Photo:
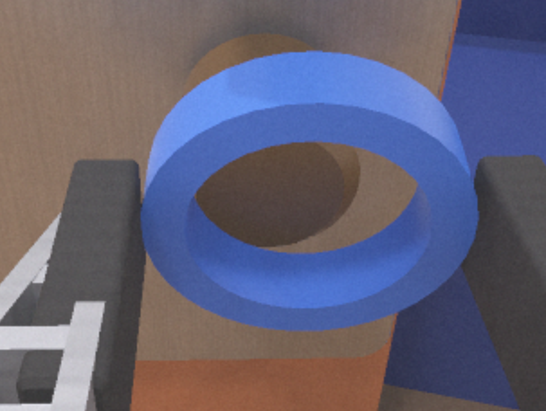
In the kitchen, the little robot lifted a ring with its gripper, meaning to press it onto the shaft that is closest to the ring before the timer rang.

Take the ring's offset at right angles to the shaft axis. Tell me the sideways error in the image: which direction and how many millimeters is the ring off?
Right, 3.7 mm
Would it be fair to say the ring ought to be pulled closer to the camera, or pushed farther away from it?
pushed
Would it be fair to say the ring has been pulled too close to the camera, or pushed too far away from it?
pulled
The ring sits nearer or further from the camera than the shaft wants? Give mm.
Nearer, 4.0 mm.
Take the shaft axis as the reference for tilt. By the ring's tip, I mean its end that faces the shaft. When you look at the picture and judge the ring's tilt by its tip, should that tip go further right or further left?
The tip should go further left.
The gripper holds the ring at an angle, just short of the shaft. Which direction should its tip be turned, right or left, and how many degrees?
Left, 4 degrees
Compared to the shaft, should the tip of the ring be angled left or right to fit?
Left.
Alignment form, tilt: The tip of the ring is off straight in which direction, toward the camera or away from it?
The tip is off straight by 5° toward the camera.
